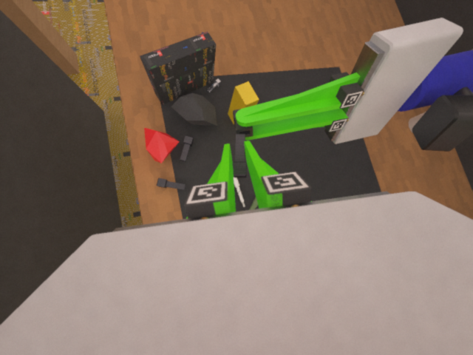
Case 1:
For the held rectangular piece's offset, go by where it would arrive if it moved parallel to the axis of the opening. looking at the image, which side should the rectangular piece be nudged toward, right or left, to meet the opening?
right
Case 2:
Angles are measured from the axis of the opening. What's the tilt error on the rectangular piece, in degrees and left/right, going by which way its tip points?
8° right
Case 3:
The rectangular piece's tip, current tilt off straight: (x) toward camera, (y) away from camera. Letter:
x
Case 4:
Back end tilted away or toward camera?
away
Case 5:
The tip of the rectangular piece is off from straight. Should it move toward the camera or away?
away
